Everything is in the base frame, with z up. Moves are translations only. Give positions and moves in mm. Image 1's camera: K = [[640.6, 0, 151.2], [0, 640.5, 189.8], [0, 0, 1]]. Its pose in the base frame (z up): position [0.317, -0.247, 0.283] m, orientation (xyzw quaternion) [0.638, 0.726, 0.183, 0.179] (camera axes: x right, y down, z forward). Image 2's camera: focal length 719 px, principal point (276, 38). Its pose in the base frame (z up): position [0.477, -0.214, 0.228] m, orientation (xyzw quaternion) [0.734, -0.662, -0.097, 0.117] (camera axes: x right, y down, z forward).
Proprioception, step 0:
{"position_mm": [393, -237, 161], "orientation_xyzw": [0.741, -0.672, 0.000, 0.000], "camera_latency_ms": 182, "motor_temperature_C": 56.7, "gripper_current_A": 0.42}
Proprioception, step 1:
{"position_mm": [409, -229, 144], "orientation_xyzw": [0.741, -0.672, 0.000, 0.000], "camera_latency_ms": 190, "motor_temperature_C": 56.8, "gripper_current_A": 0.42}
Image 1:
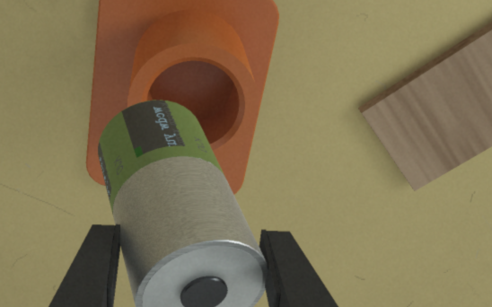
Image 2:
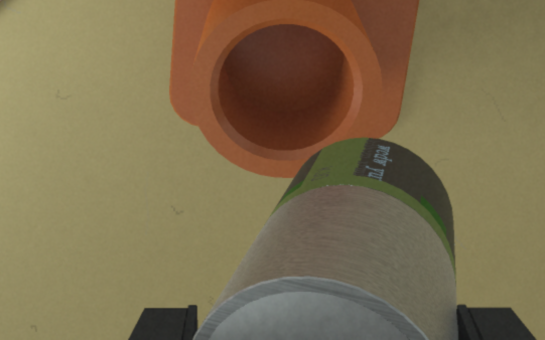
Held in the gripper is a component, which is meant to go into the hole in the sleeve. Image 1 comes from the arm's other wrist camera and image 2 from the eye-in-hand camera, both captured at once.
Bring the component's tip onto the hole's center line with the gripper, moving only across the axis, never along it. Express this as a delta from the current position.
[6, 16, 0]

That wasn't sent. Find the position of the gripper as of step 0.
[393, -237, 161]
